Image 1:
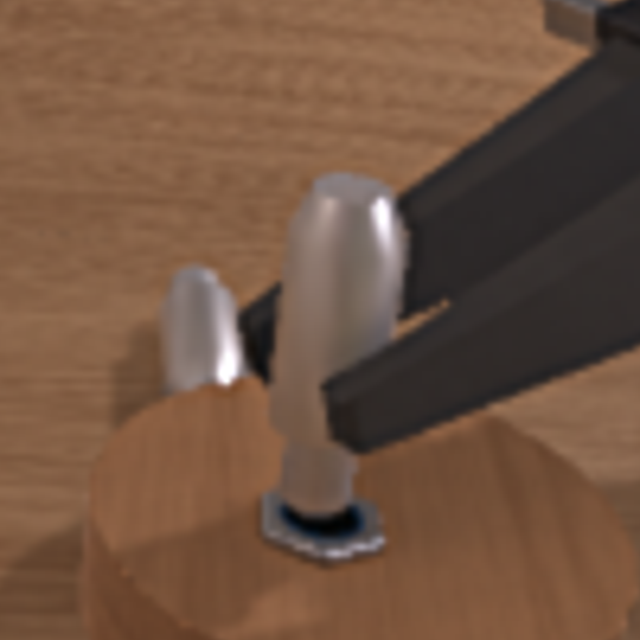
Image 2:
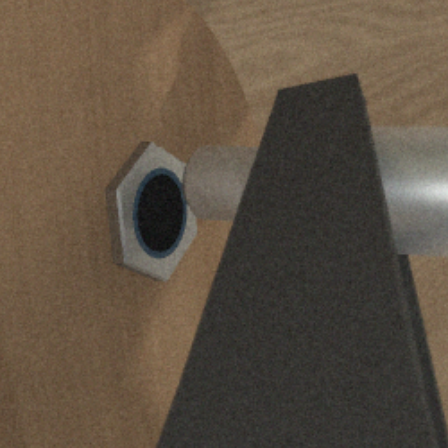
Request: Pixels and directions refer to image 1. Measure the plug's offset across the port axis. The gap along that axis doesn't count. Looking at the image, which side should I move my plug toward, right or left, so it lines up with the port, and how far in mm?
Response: Right, 1.7 mm

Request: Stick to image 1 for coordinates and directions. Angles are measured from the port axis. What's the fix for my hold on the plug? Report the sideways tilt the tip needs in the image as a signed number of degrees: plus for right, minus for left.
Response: -2°

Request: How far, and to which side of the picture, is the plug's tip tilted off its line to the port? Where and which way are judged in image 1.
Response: 2° to the right

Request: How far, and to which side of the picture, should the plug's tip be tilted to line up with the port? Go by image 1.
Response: 2° to the left

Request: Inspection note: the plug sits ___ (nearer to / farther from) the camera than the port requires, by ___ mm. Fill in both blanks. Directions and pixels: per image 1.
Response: Nearer to, 4.6 mm

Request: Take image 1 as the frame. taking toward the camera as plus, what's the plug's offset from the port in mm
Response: +4.6 mm
